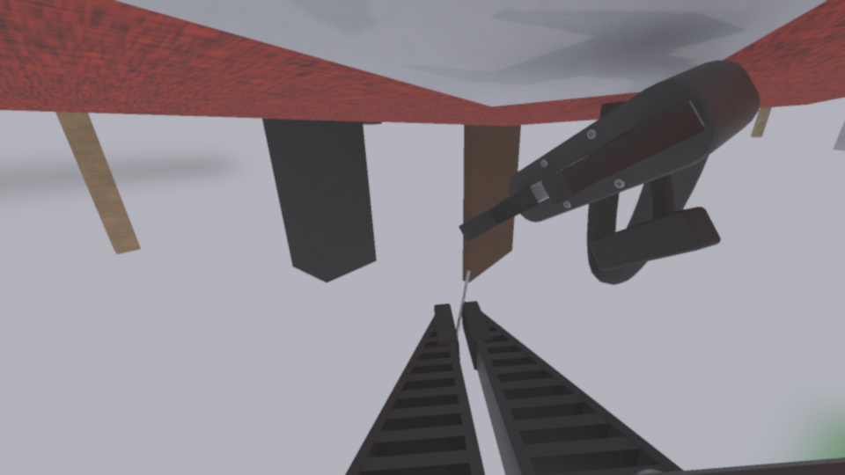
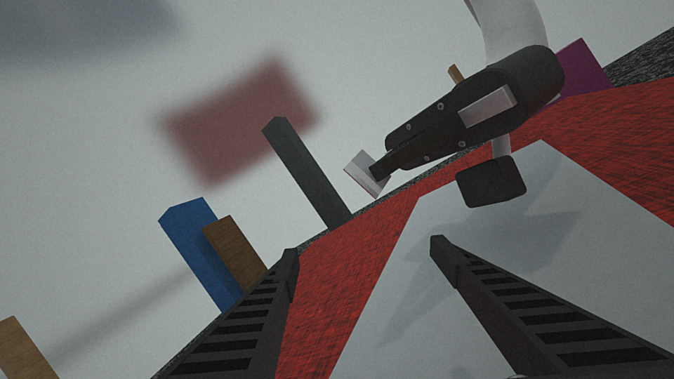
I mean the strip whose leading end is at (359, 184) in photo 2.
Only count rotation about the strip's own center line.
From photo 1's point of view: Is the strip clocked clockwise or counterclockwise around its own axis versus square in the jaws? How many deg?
clockwise, 8.0°

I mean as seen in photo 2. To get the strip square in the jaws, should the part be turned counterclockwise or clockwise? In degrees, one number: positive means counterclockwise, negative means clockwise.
-8.0

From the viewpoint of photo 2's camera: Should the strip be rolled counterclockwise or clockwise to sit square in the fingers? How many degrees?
clockwise, 8.0°

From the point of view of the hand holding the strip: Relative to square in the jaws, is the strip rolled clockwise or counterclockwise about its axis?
clockwise
